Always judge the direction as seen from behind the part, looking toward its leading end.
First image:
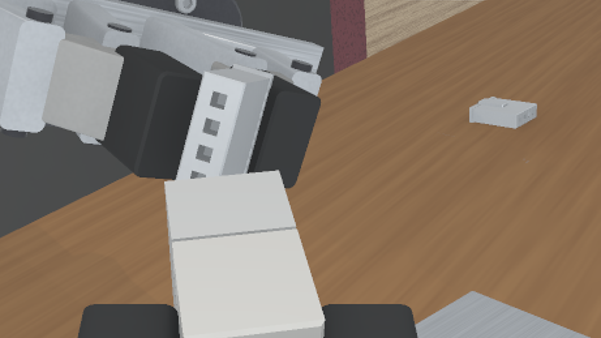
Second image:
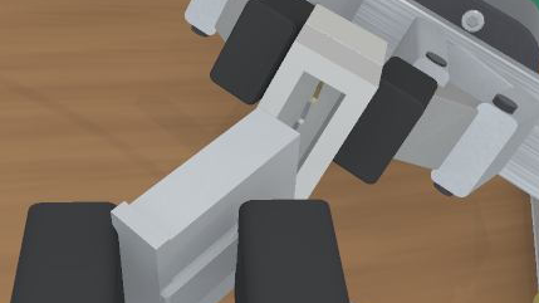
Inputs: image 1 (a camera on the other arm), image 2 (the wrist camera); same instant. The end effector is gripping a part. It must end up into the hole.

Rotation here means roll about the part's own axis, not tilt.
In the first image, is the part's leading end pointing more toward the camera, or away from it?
Toward

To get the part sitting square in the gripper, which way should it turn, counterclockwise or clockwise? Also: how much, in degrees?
Clockwise, 2°

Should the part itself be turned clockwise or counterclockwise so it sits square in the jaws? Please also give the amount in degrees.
Clockwise, 2°
